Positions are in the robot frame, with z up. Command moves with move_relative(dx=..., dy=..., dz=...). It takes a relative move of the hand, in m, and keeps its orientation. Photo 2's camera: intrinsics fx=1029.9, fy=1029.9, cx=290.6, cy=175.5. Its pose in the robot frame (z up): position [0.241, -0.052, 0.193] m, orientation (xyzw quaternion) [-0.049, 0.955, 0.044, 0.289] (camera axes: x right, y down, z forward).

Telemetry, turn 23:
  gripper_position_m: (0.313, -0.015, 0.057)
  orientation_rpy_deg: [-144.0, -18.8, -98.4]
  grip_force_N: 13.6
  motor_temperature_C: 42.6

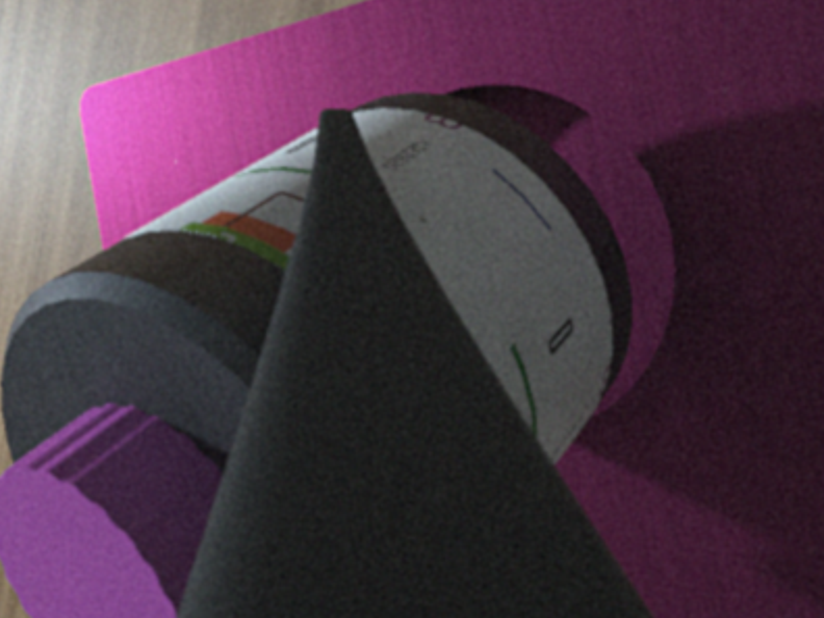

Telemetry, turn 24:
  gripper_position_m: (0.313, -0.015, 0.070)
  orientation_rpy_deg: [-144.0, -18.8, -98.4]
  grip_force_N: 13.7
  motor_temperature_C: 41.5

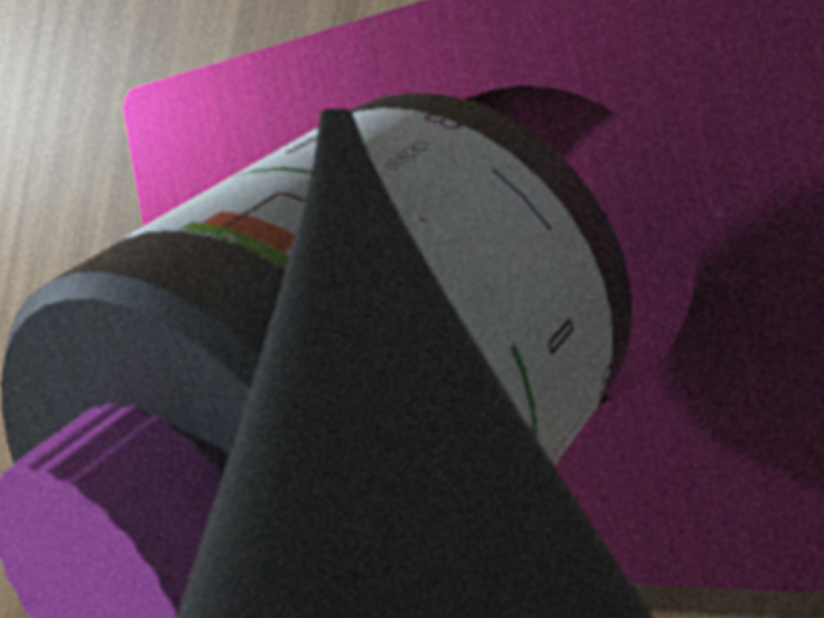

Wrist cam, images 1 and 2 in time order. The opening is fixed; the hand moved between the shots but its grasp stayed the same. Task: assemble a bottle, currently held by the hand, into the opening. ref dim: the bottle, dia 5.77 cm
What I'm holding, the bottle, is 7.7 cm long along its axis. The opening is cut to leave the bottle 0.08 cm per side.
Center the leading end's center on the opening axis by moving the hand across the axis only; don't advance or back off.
move_relative(dx=0.001, dy=0.001, dz=0.000)
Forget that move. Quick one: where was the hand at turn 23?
(0.313, -0.015, 0.057)
